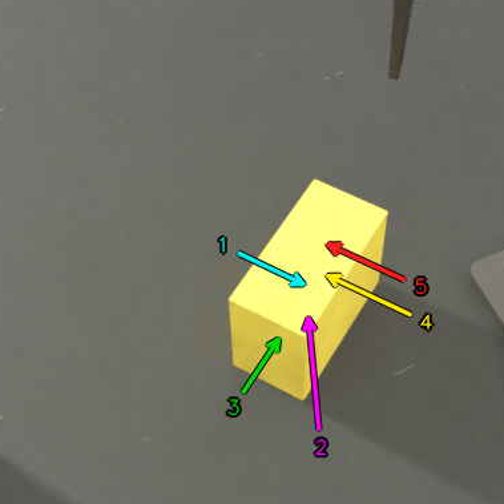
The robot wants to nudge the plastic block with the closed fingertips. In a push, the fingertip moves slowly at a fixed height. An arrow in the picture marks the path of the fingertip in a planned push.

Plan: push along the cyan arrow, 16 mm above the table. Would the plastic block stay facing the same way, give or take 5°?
No.
